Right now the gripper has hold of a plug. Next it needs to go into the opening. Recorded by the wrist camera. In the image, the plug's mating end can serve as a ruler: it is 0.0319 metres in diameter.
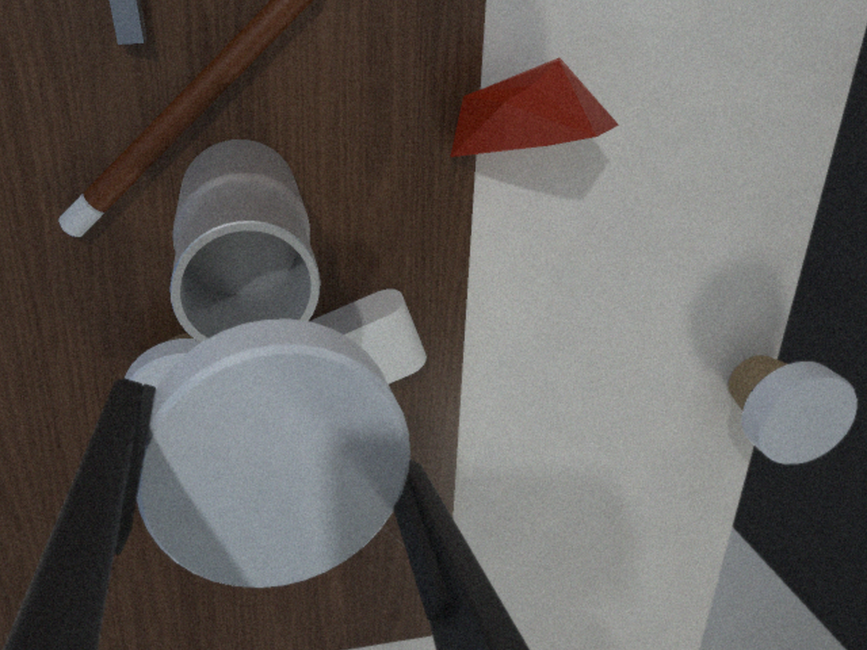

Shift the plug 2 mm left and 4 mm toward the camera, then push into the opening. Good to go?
Not yet. Swing the plug's tail end 4.8° away from the camera, pivoting on its leading end. Then make that move, and slide it straight in.
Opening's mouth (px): [246, 290]
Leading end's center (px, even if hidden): [262, 377]
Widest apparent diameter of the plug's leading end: 122 px
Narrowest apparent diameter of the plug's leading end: 106 px
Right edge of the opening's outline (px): [310, 283]
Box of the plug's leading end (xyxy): [201, 322, 321, 431]
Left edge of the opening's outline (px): [180, 298]
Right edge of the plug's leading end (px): [321, 369]
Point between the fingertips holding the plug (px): [274, 429]
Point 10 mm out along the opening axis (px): [248, 311]
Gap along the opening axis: 30 mm
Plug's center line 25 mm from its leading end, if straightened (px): [271, 471]
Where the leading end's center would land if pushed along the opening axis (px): [255, 304]
